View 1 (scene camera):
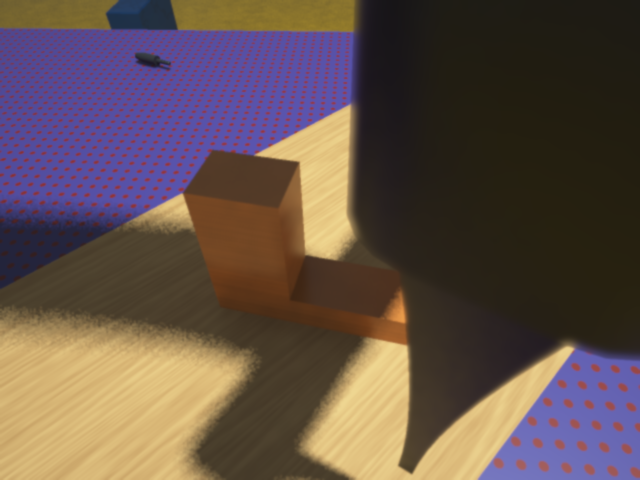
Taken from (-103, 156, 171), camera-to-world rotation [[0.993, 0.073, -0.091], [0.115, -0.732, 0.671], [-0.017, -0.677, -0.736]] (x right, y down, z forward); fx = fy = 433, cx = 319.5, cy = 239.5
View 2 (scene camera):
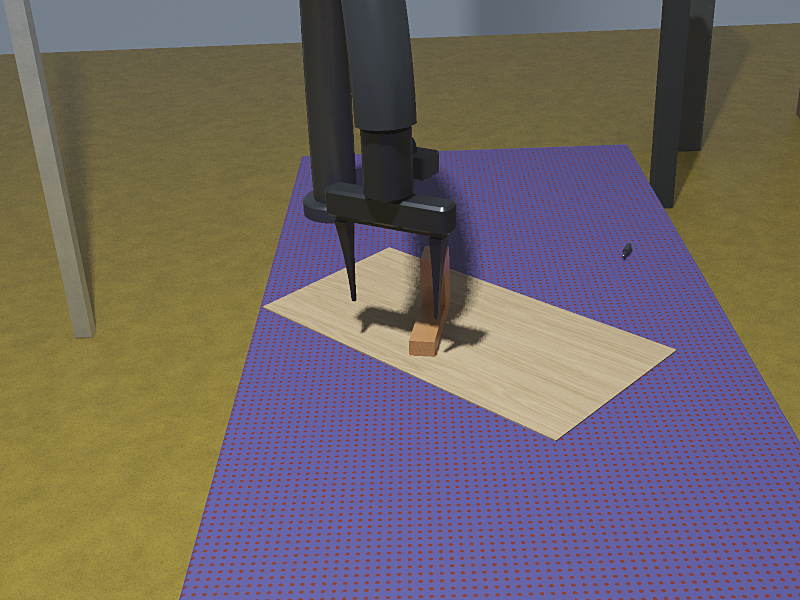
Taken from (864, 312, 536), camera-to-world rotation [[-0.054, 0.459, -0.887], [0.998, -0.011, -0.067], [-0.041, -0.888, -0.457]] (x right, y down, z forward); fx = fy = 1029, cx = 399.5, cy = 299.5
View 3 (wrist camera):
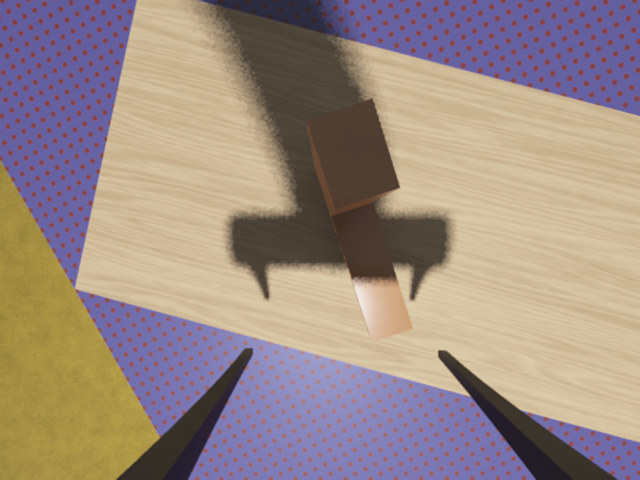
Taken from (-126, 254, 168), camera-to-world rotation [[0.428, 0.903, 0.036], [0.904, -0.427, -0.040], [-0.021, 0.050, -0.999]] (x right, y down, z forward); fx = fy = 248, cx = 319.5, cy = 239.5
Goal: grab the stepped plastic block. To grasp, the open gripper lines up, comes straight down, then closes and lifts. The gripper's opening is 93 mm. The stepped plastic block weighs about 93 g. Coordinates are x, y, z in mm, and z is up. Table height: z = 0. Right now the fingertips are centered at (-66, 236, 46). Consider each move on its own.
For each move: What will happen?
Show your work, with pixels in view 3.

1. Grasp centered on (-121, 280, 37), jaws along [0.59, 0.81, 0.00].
Open fingertips: (288, 198) and (463, 232)
Their height above the table: 37 mm
Way in: clear.
The fingers overlap it by 34 mm from their tips.
They only catch its edge, so the first finger pushes it aside.
Answer: A finger catches its edge, and pushes it aside.

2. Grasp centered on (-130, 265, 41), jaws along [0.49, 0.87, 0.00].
Open fingertips: (250, 205) and (433, 218)
Their height above the table: 41 mm
Way in: clear.
The fingers overlap it by 30 mm from their tips.
They meet a corner or a slope.
That's too steep for friction to hold.
Answer: It slips out as the fingers close.

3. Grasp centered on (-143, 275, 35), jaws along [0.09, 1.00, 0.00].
Open fingertips: (265, 212) and (431, 150)
Their height above the table: 35 mm
Way in: clear.
The fingers overlap it by 36 mm from their tips.
Width at the pads: 25 mm
Once gripped, the pads press on it head-on.
Weight: about 93 g
Center of mass: (355, 213), 17 mm horizontally from the middle of where it's gripped
The pads can hold that.
Answer: It's held firmly, and lifts cleanly.

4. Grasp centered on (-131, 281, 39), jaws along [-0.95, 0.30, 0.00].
Open fingertips: (356, 104) and (380, 285)
Their height above the table: 39 mm
Way in: clear.
The fingers overlap it by 32 mm from their tips.
Width at the pads: 35 mm
Once gripped, the pads press on it about 5° from head-on.
Weight: about 93 g
Center of mass: (355, 213), 28 mm horizontally from the middle of where it's gripped
The pads can hold that.
Answer: It's held firmly, and lifts cleanly.

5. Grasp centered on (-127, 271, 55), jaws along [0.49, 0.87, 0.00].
Open fingertips: (256, 202) and (462, 216)
Their height above the table: 55 mm
Way in: clear.
The fingers overlap it by 17 mm from their tips.
They only catch its edge, so the first finger pushes it aside.
Answer: A finger catches its edge, and pushes it aside.
